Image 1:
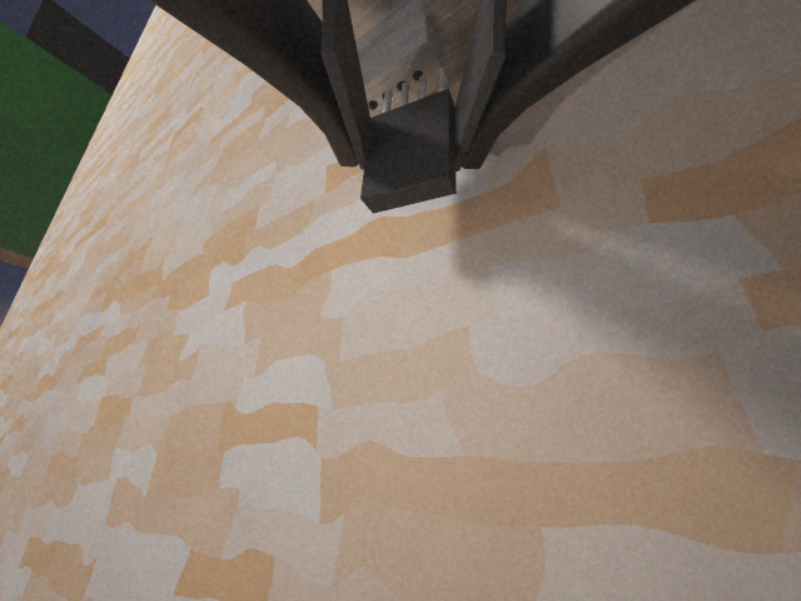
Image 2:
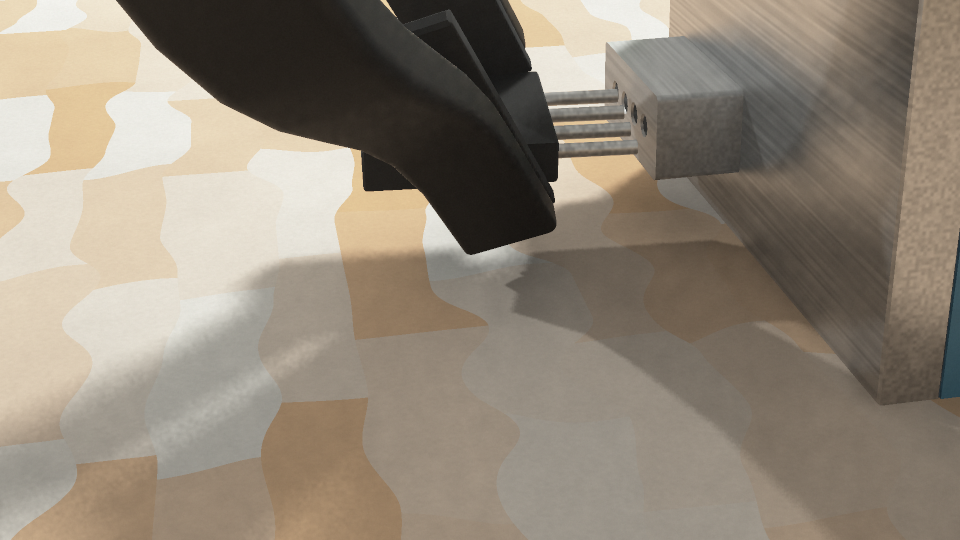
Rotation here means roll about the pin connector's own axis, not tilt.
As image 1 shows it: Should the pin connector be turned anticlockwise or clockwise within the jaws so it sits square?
clockwise
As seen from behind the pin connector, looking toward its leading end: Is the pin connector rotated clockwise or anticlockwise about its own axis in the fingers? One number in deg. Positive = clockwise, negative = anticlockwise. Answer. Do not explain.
-24
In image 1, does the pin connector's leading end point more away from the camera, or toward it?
away
